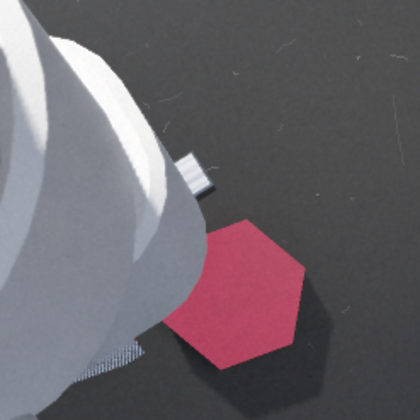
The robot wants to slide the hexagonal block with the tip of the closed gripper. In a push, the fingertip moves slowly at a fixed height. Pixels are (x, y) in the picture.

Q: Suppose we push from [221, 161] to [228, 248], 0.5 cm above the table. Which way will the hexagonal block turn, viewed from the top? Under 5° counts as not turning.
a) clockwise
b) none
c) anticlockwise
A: b
